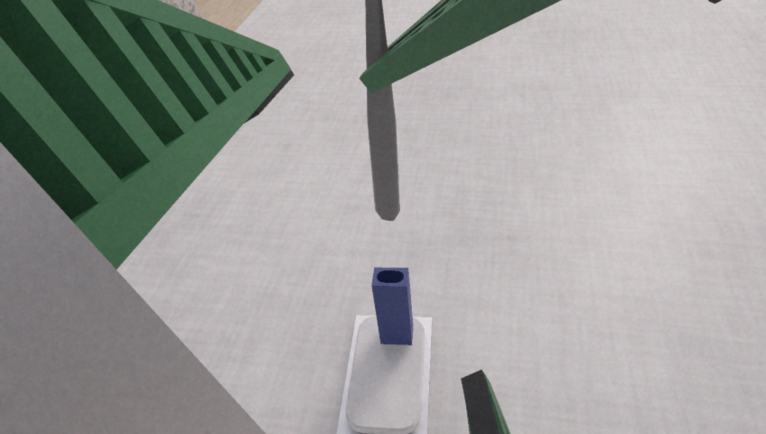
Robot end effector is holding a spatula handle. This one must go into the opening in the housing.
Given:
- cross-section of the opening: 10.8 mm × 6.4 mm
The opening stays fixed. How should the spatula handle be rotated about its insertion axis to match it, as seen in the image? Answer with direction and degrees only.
counterclockwise 14 degrees

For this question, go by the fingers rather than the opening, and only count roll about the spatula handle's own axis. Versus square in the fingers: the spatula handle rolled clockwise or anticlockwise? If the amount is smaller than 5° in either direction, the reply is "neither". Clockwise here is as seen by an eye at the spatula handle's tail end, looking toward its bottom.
neither

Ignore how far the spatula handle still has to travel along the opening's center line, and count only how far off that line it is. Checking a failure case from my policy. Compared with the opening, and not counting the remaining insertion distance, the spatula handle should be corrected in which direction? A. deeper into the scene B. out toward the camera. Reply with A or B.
B

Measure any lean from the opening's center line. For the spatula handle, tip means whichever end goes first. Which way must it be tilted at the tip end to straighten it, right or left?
right
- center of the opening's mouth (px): (390, 276)
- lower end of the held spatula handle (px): (387, 217)
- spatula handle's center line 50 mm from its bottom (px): (380, 97)
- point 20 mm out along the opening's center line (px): (386, 240)
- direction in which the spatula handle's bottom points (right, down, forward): [0.06, 0.75, 0.66]
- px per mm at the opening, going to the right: 2.5
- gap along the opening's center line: 24 mm
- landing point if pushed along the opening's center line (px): (392, 260)
